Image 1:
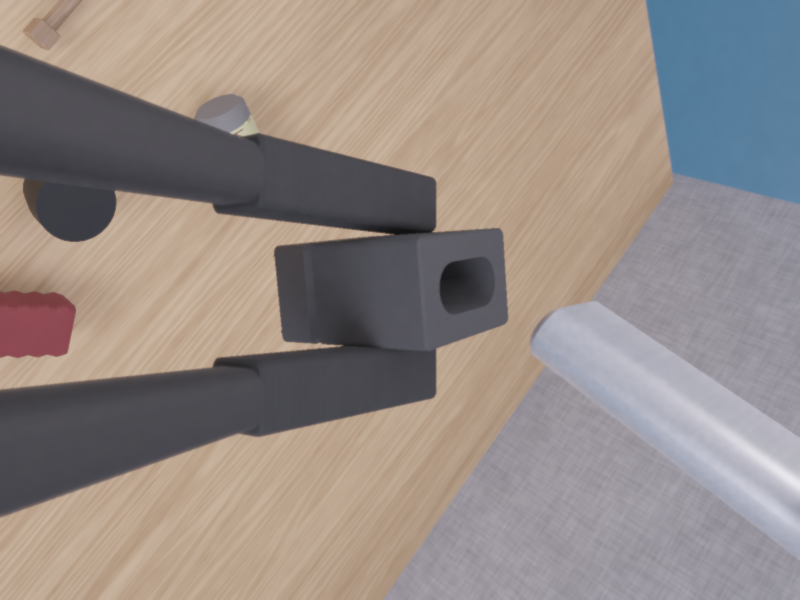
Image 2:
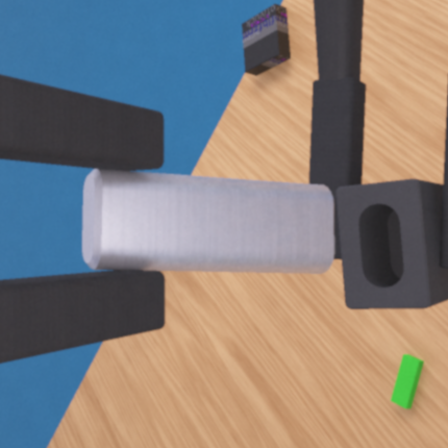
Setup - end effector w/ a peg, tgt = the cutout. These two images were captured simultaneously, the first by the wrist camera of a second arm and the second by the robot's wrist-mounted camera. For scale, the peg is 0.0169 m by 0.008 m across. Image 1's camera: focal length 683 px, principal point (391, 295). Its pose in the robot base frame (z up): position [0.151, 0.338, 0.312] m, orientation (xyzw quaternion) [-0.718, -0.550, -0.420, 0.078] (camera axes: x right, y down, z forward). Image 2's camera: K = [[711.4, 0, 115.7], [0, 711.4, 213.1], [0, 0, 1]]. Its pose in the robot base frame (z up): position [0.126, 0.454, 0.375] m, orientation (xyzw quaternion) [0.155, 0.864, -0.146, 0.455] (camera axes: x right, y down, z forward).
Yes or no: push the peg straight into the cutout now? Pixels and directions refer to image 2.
No. Swing the peg's tail end 4 deg down in the image and 33 deg towards the camera, pivoting on its leading end. Shift the peg 3.7 mm down in the image and 5.3 mm towards the camera. Then slide it straight in.

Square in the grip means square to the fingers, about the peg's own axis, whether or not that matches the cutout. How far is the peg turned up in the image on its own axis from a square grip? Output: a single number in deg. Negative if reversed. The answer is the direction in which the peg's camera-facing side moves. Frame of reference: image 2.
3

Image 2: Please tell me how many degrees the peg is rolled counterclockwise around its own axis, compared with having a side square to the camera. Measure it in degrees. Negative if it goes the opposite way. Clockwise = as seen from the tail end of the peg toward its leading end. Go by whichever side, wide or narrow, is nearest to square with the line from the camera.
5
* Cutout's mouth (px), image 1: (468, 284)
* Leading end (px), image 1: (560, 323)
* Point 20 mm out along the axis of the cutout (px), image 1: (589, 283)
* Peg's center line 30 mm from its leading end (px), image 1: (758, 466)
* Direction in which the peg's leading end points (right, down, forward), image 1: [-0.66, -0.54, 0.52]
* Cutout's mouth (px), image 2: (380, 245)
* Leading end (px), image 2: (324, 229)
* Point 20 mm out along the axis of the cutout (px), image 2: (347, 248)
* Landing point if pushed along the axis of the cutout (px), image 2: (353, 228)
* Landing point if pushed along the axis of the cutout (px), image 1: (458, 320)

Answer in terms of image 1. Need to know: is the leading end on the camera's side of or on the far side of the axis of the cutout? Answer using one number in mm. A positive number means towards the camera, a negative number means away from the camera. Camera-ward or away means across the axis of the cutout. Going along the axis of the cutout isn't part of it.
3.0

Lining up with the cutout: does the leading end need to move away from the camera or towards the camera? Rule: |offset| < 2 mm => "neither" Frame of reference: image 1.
Away
